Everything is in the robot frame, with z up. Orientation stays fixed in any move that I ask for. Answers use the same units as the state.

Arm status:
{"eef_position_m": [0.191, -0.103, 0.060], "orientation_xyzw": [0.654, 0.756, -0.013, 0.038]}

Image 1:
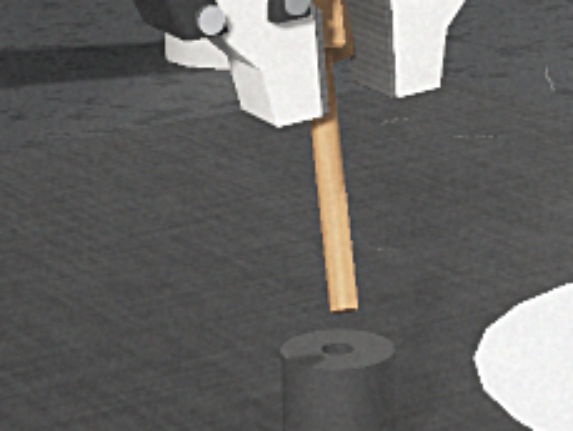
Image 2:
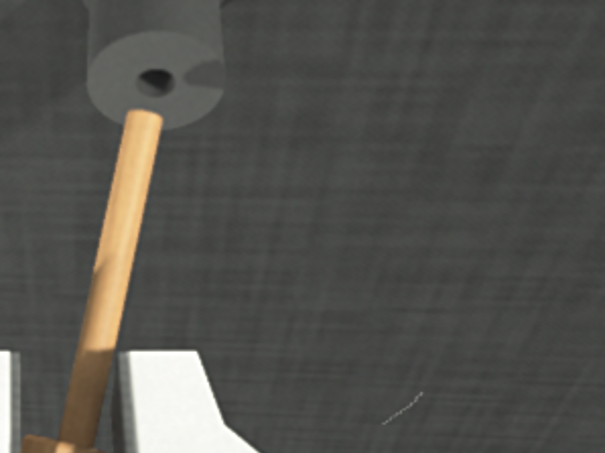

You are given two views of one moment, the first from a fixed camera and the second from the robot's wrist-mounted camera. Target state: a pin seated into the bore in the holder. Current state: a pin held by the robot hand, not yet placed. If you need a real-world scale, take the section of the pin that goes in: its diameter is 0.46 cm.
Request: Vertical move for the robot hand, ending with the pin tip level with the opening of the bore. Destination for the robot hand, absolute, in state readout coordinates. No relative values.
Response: [0.191, -0.103, 0.054]
